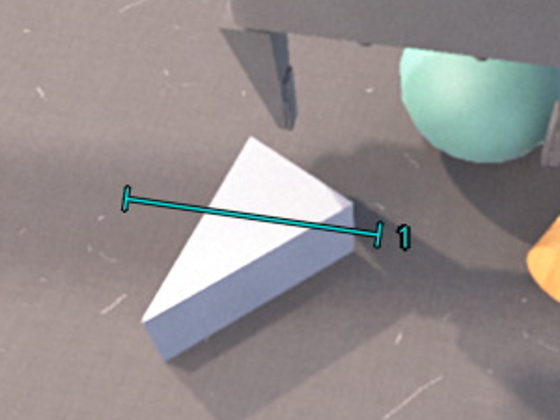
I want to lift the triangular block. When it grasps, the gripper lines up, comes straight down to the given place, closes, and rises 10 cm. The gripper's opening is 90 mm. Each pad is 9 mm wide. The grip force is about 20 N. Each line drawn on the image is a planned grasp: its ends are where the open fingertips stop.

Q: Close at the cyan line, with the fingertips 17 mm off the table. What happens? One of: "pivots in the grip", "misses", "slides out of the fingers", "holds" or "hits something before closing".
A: holds
